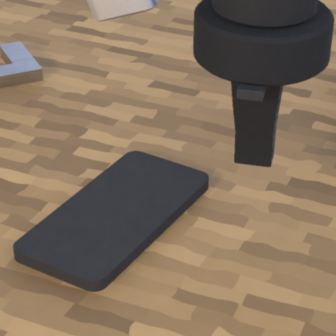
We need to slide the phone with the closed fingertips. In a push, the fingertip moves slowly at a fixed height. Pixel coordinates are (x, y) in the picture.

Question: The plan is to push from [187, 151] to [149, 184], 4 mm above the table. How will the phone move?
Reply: It slides along with almost no turn.
